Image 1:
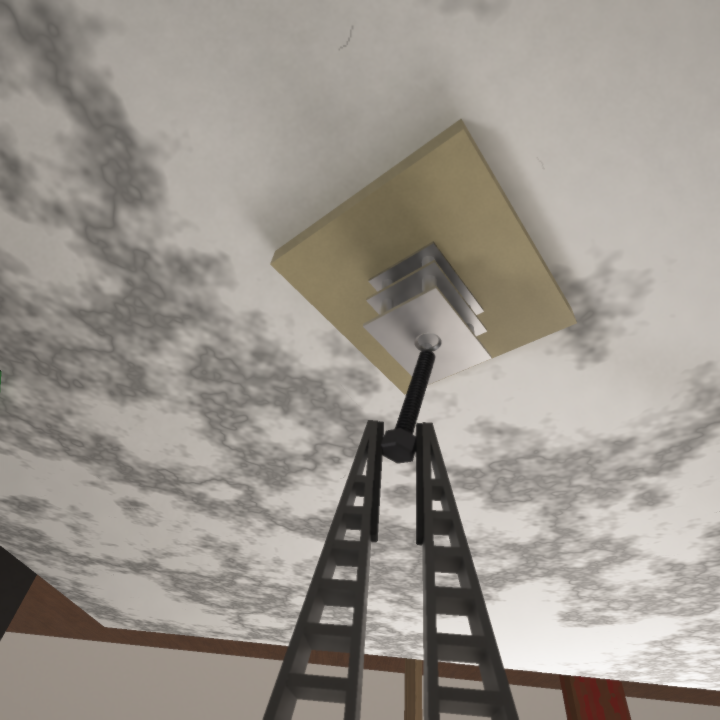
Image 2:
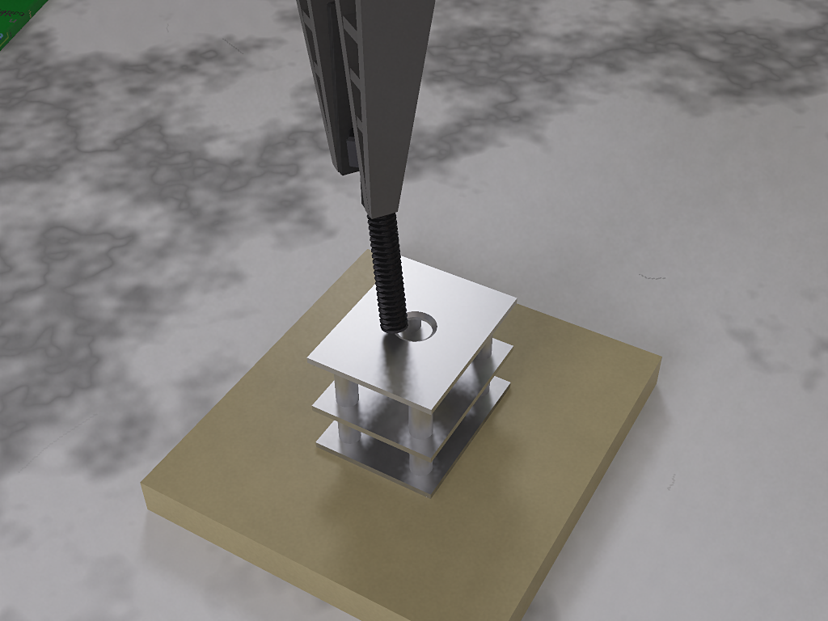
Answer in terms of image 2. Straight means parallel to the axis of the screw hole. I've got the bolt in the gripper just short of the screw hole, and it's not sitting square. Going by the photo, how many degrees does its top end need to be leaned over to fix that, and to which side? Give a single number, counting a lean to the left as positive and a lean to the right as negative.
-5°
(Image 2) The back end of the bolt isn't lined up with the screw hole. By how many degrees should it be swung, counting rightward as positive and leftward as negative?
+5°
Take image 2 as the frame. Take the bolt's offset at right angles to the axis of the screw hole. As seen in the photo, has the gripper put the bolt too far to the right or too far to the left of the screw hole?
It has put it too far to the left.
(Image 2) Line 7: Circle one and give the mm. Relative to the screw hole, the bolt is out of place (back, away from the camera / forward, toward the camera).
Forward, toward the camera, 2.0 mm
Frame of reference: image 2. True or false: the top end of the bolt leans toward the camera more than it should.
False
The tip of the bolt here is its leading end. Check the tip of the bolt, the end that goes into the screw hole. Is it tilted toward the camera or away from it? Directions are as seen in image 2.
Toward the camera
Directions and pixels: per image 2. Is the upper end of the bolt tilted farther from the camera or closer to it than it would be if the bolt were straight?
farther
